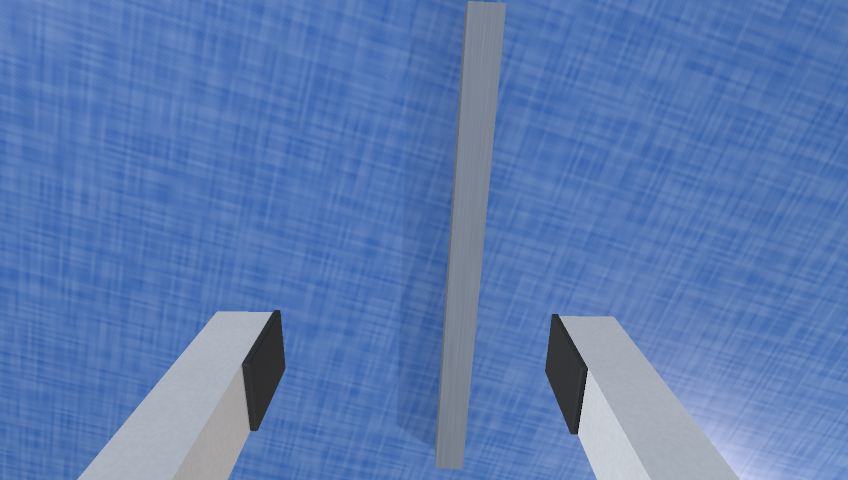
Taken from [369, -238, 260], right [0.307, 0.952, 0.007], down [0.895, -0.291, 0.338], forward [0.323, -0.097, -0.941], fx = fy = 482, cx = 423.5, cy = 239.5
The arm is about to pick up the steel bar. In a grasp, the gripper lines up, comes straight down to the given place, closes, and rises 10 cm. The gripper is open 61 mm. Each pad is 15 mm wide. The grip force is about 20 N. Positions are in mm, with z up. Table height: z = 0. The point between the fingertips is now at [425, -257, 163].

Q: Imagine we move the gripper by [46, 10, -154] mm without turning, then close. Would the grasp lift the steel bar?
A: Yes

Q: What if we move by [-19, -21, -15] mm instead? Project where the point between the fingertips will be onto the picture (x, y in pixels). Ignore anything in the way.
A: [314, 269]

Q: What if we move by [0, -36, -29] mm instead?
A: [300, 323]
